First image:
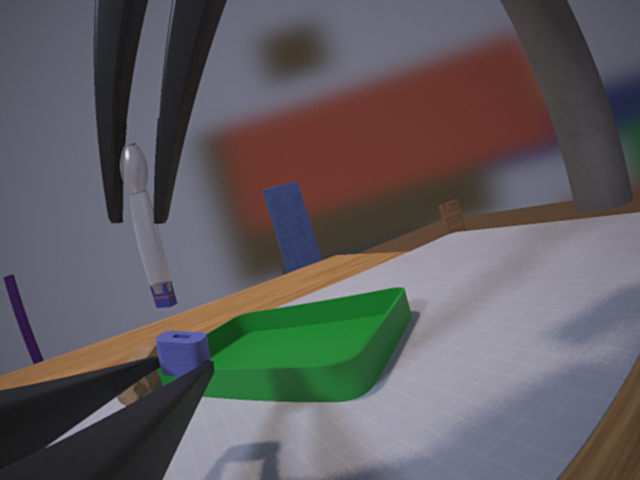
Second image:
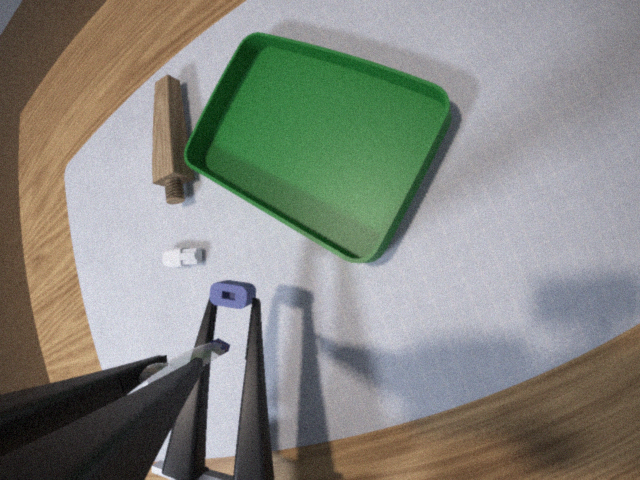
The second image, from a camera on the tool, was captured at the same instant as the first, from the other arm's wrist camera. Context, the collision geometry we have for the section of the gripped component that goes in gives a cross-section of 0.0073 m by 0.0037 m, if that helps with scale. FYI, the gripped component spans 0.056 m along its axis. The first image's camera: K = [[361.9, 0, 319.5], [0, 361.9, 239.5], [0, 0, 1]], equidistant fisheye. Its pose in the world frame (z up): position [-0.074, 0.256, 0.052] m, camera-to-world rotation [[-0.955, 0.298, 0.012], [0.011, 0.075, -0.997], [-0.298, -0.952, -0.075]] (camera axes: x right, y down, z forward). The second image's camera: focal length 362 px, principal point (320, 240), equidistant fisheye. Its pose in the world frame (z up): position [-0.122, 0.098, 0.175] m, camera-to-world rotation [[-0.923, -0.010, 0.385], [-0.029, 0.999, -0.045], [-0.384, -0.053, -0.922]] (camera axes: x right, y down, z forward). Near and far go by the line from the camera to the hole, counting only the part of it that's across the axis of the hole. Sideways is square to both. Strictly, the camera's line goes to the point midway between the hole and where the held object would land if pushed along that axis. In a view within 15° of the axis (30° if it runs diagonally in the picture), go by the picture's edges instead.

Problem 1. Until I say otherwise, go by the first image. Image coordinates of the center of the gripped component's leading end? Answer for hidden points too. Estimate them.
(166, 305)
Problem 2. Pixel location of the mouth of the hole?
(181, 336)
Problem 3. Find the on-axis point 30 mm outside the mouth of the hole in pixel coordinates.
(172, 264)
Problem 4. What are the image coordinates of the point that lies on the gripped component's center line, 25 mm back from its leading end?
(147, 234)
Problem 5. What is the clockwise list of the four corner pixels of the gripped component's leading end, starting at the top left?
(156, 308), (163, 304), (177, 303), (170, 307)
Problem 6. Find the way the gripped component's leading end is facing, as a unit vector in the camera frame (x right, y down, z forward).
[0.21, 0.97, 0.14]
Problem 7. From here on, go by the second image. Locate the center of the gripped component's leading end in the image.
(223, 344)
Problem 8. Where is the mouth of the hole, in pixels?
(228, 295)
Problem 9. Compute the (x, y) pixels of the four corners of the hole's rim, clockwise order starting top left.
(222, 290), (235, 292), (234, 300), (221, 298)
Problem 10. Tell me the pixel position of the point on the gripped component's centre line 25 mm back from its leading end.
(193, 359)
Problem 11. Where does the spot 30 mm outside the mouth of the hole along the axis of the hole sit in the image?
(203, 303)
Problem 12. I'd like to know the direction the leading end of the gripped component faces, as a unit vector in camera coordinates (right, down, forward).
[0.30, -0.01, 0.96]
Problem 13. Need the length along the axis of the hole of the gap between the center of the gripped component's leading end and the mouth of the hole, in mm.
19.2 mm
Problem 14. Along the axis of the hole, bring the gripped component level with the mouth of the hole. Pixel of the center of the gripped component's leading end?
(237, 335)
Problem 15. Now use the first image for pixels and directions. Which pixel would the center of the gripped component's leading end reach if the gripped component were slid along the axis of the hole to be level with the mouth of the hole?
(174, 357)
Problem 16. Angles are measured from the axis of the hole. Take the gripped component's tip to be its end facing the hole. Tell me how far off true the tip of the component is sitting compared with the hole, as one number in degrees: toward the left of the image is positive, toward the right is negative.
-10°
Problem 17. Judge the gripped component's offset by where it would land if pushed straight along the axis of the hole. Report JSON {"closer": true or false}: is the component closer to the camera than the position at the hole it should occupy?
{"closer": true}
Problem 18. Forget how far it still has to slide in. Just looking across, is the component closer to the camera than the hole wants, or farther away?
closer
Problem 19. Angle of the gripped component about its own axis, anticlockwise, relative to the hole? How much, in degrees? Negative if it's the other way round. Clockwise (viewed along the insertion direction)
-15
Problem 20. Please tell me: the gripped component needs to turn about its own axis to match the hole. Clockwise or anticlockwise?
anticlockwise
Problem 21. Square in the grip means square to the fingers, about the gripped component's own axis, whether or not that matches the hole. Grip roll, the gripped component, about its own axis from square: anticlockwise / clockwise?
clockwise
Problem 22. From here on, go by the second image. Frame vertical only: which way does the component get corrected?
Toward the top
